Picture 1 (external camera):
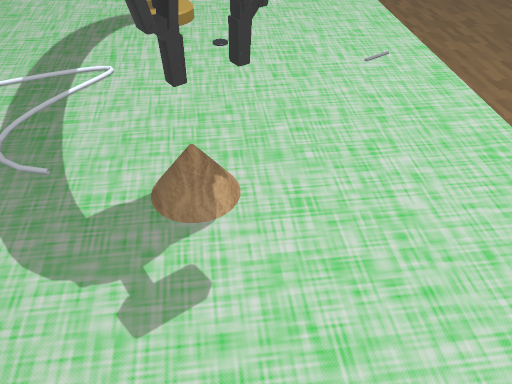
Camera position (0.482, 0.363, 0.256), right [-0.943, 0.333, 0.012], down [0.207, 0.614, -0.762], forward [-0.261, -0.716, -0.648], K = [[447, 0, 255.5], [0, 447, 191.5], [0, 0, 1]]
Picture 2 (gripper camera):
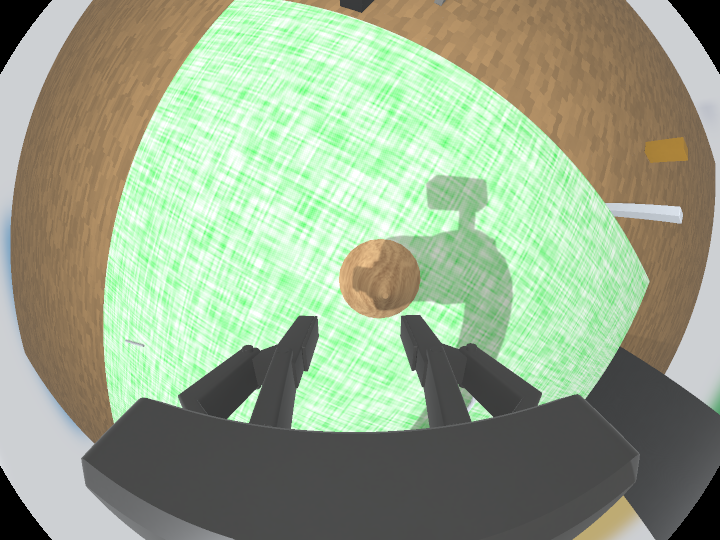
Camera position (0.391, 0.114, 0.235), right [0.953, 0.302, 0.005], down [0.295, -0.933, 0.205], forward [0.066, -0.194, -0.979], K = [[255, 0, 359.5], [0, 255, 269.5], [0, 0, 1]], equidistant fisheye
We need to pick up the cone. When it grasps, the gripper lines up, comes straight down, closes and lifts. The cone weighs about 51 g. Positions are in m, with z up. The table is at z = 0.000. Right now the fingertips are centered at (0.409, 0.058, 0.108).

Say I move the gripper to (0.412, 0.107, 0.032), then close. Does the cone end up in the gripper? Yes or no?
No
